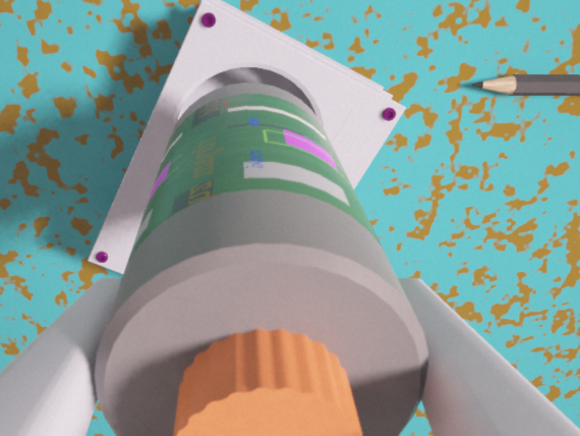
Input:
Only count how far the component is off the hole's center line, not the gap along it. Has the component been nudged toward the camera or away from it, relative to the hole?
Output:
Toward it
